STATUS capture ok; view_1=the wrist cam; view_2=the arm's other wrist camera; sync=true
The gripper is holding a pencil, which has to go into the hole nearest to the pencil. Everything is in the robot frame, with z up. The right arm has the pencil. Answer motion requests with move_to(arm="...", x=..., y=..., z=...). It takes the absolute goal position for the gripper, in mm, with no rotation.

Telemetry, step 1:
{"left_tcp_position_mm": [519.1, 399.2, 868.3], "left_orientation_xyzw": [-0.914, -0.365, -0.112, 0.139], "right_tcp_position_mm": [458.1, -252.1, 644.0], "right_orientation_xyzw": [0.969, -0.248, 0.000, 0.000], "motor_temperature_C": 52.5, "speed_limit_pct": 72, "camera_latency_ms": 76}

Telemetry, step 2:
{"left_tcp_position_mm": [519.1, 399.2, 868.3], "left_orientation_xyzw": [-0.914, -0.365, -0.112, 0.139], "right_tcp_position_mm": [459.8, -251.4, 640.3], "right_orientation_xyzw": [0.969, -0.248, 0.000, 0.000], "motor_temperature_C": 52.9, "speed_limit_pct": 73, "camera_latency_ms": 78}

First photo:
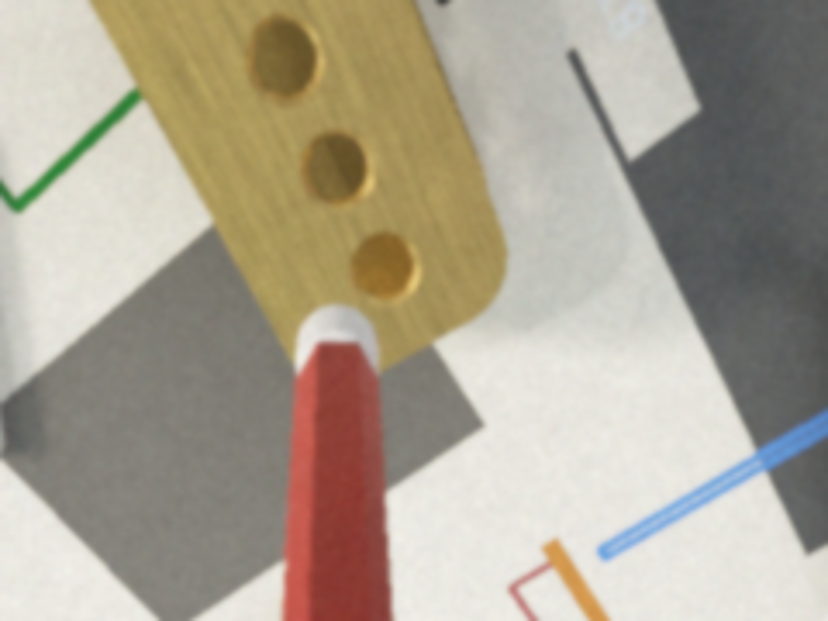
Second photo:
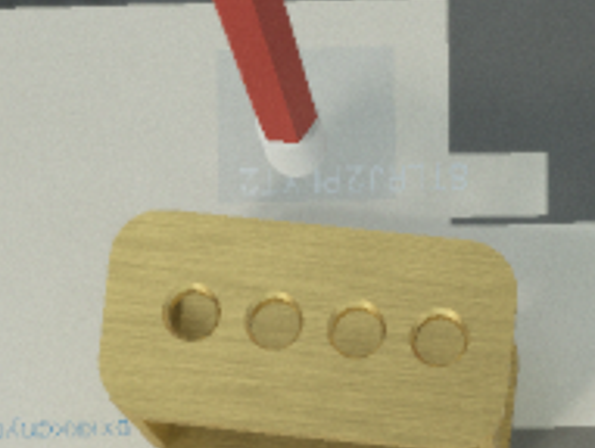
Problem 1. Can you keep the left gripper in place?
move_to(arm="left", x=519.1, y=399.2, z=868.3)
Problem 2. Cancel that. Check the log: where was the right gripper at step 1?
[458.1, -252.1, 644.0]
